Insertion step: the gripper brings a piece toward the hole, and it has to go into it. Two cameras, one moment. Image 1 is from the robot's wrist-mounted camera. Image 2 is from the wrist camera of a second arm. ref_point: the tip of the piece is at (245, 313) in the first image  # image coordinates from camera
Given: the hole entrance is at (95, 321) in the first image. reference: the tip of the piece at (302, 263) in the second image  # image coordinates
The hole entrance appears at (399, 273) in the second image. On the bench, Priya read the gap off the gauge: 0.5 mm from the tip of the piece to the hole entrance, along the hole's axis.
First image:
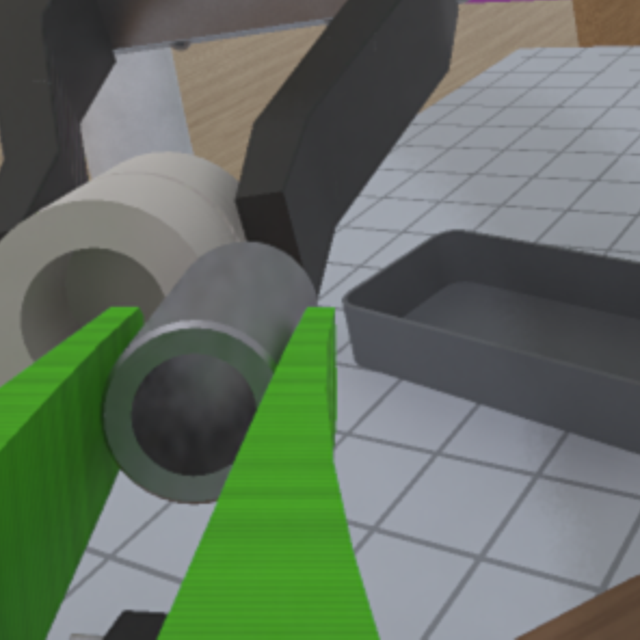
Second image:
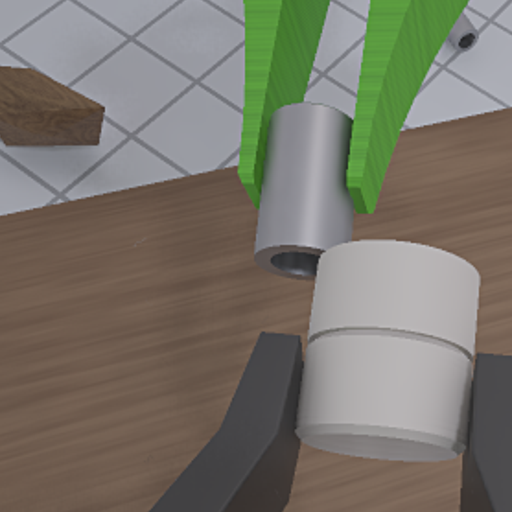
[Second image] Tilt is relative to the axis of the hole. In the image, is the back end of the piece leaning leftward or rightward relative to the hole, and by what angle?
Leftward, 3°
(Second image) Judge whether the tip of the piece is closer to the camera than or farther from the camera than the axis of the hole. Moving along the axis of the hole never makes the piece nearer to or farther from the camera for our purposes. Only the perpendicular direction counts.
Farther
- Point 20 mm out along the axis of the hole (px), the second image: (411, 169)
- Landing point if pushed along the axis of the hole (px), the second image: (301, 266)
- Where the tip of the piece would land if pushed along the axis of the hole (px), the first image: (246, 312)
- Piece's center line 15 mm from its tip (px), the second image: (309, 185)
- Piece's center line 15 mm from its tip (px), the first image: (220, 363)
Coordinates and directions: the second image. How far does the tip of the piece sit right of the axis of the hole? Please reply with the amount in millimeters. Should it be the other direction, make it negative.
-16.7
